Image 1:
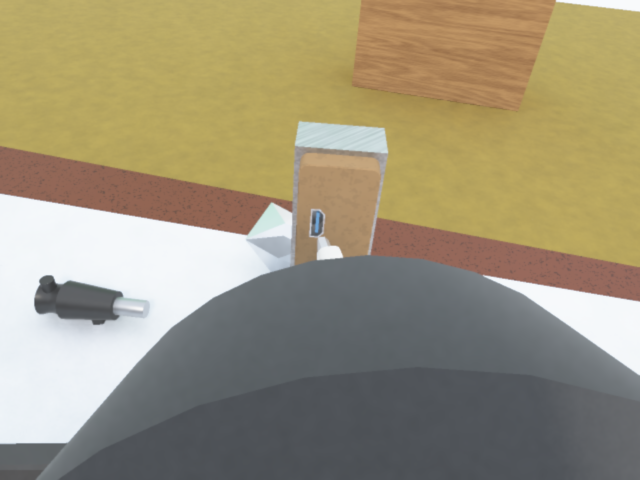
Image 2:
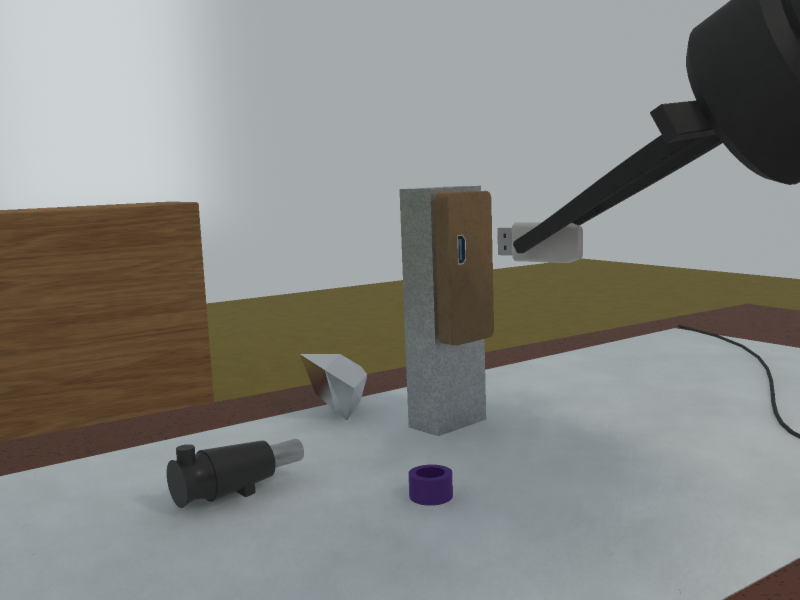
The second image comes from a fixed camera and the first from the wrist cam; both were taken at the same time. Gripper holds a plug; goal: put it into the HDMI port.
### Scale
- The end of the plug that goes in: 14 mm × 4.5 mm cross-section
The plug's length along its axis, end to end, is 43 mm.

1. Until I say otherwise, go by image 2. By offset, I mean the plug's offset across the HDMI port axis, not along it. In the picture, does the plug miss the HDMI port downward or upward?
It misses upward in the picture.
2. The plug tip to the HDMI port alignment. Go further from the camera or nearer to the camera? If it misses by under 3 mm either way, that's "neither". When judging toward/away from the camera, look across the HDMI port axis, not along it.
neither
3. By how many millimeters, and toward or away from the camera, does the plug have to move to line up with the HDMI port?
2.3 mm toward the camera.
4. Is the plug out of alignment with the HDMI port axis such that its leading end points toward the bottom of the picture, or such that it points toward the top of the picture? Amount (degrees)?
1 deg down
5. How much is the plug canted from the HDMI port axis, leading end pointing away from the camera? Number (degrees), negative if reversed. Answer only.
-15
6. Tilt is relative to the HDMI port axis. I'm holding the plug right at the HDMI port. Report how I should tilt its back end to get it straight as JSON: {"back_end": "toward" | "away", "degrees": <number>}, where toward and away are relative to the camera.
{"back_end": "toward", "degrees": 15}
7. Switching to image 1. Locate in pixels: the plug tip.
(322, 249)
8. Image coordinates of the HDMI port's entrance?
(317, 223)
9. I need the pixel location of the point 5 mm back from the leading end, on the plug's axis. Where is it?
(325, 257)
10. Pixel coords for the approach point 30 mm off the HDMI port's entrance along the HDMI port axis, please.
(314, 268)
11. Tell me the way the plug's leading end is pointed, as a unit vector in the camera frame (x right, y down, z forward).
[-0.22, -0.63, 0.75]
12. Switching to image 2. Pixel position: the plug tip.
(499, 241)
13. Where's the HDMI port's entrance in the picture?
(461, 249)
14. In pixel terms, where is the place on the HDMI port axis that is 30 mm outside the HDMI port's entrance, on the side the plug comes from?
(505, 251)
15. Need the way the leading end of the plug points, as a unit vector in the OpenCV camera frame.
[-0.84, -0.06, 0.53]
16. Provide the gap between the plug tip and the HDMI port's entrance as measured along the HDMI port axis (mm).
23.9
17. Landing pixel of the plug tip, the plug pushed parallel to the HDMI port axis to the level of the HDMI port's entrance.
(465, 239)
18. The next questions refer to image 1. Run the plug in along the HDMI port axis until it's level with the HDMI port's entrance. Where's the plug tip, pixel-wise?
(324, 215)
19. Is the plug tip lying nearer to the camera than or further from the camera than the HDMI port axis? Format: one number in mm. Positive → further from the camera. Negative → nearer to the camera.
-5.1
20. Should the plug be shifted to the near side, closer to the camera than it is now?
No
